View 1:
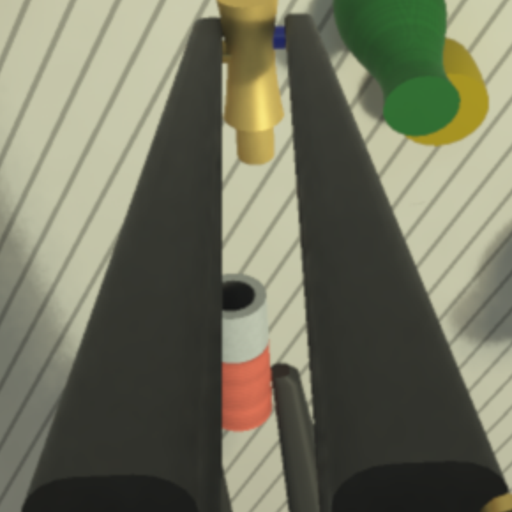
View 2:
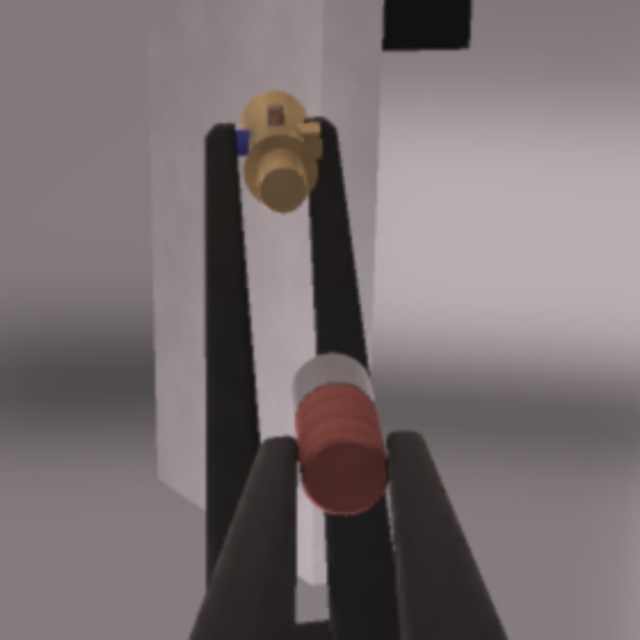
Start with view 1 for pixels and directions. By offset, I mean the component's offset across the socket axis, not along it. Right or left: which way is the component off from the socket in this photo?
It's off to the right.
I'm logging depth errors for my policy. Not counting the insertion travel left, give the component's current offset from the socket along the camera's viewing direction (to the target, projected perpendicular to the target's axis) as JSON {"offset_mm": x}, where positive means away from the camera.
{"offset_mm": 23.9}
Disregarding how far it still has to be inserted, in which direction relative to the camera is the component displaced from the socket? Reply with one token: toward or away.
away
